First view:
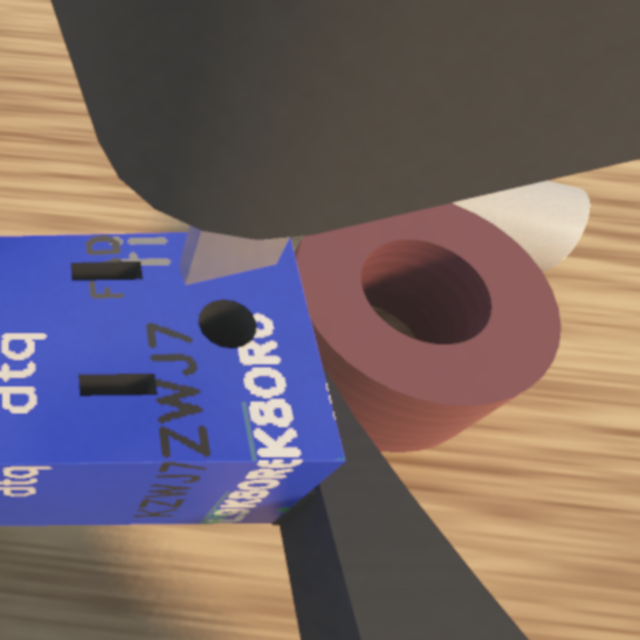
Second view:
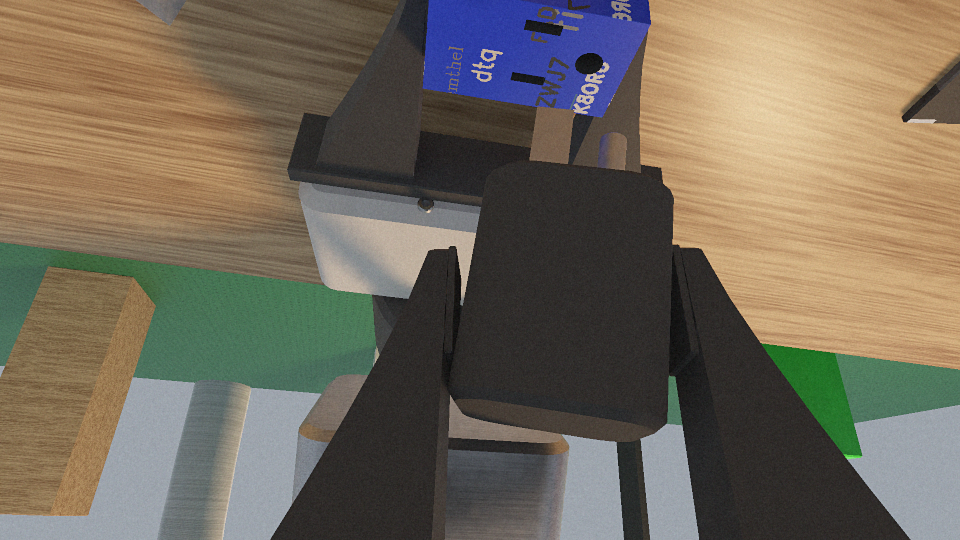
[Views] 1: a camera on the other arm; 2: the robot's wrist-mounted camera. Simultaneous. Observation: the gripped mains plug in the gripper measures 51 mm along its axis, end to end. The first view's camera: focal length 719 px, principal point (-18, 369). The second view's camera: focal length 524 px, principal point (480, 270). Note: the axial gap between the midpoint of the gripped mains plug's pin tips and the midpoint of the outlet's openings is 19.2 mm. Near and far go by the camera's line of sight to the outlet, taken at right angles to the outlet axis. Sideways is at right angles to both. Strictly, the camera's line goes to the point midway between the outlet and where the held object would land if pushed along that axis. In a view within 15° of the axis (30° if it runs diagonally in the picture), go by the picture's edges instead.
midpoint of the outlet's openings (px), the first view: (165, 324)
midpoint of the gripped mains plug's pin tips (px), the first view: (266, 178)
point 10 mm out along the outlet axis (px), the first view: (188, 262)
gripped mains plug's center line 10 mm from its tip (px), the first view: (308, 73)
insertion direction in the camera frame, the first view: [0.03, 0.46, 0.89]
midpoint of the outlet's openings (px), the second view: (560, 59)
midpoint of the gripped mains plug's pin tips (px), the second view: (580, 135)
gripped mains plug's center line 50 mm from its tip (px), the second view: (550, 414)
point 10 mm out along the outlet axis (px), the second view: (560, 96)
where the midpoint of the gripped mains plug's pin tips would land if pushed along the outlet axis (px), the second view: (579, 59)
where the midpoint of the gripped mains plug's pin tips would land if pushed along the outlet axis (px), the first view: (203, 317)

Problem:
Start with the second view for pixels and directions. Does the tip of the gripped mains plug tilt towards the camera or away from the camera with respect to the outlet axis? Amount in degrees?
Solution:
towards, 3 deg

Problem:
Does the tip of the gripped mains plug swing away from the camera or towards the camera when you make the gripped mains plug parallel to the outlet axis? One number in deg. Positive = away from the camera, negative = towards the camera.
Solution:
+3

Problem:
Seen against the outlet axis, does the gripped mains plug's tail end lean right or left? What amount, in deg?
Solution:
left, 6 deg

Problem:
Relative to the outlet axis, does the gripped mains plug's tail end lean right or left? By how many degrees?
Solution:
left, 6 deg

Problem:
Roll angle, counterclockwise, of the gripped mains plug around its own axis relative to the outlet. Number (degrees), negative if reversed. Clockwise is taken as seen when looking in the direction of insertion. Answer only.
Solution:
+11

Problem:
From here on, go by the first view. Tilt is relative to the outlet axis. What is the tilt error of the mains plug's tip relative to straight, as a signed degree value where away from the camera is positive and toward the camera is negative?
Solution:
+6°

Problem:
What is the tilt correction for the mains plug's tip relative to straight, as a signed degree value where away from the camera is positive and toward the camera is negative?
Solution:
-6°
